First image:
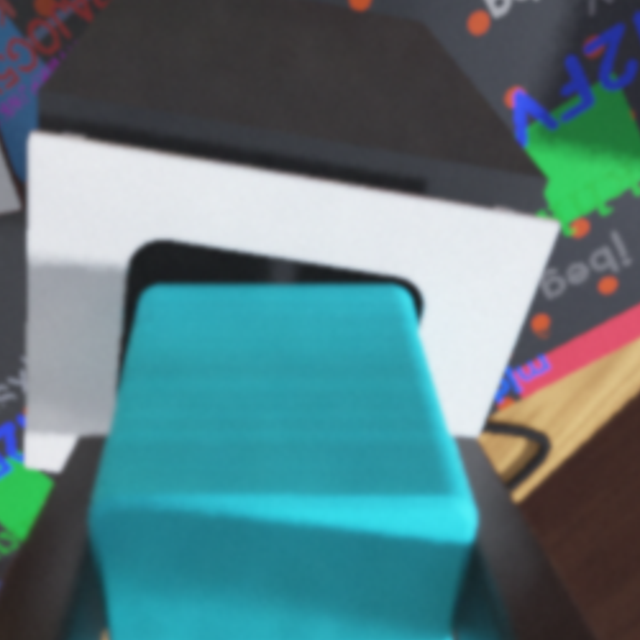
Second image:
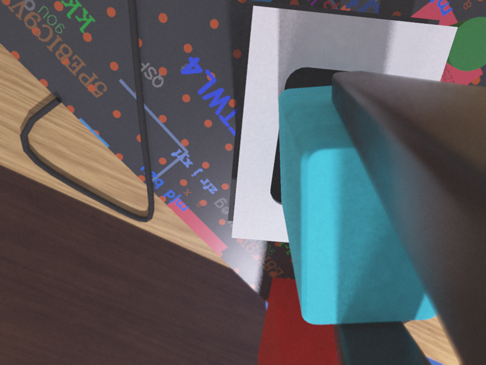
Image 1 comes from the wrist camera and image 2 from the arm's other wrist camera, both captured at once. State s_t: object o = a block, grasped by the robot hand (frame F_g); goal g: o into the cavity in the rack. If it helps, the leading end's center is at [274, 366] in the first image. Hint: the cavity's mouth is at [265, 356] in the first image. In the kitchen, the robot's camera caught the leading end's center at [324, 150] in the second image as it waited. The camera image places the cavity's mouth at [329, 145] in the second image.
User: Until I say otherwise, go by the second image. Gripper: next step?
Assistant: Turn the block 10° clockwise, as seen from its tail end. Then guide it straight in.

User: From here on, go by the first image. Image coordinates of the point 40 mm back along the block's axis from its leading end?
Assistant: [279, 545]

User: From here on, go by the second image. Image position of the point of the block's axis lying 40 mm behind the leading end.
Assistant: [364, 219]

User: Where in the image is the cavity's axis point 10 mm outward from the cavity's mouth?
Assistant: [337, 157]

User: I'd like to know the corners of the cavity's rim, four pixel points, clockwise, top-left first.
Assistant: [287, 65], [402, 76], [364, 212], [268, 204]

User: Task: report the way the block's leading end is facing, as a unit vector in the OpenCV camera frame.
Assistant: [0.01, -0.43, 0.90]

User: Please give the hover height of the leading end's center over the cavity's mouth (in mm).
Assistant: 0 mm

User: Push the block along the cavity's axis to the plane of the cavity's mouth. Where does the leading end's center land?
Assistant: [324, 150]

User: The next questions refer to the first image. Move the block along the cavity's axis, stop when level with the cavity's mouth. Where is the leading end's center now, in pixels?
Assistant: [274, 365]
